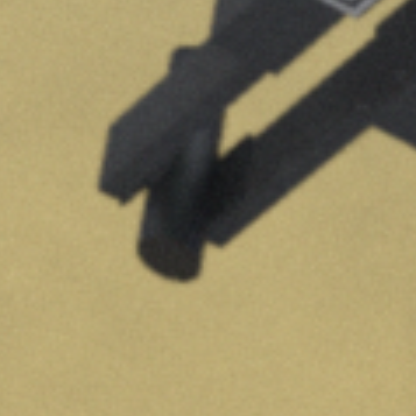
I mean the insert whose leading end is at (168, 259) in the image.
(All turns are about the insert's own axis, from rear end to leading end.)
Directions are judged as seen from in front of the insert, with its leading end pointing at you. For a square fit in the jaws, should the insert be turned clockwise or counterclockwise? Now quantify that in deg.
Counterclockwise, 24°

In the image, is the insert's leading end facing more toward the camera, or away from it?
Toward

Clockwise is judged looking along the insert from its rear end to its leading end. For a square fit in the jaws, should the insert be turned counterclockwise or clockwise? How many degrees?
Clockwise, 24°

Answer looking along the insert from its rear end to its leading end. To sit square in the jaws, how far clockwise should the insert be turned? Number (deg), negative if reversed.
24
